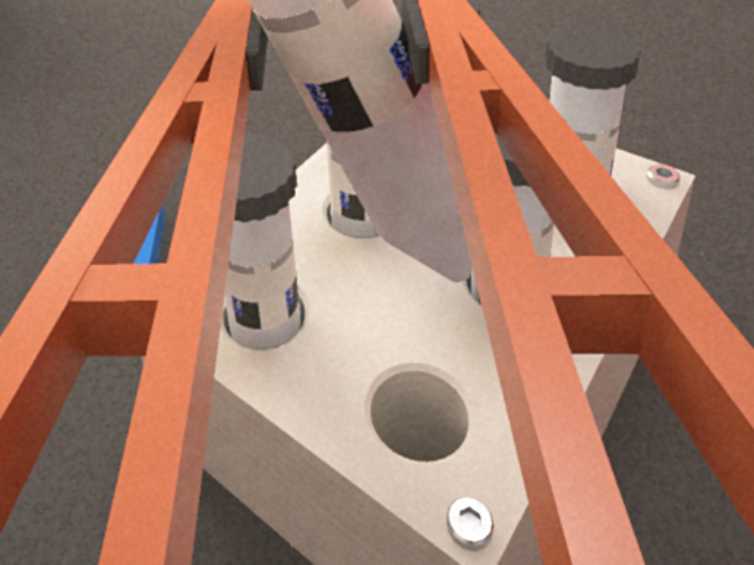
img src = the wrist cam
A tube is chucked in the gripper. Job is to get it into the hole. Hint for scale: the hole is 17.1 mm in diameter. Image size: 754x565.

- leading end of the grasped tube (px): (459, 271)
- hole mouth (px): (419, 410)
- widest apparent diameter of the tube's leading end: 26 px
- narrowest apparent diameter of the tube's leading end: 21 px
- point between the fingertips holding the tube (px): (333, 2)
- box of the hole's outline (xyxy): [370, 367, 469, 458]
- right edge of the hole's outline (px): (469, 417)
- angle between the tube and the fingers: 90 degrees
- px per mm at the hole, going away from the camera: 5.3
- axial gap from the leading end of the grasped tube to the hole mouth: 42 mm
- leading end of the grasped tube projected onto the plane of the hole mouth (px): (451, 453)
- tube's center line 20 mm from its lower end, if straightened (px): (463, 159)
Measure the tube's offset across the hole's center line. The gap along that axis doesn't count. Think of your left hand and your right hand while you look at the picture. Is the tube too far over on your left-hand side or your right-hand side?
It's too far over on the right-hand side.
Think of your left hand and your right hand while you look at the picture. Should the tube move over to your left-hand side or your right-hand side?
It should move over to the left-hand side.
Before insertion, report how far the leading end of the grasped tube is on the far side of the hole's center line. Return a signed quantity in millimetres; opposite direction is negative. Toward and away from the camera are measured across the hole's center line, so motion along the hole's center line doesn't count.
-7
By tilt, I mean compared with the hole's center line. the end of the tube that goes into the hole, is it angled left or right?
right
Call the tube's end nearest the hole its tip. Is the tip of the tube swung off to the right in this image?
Yes.
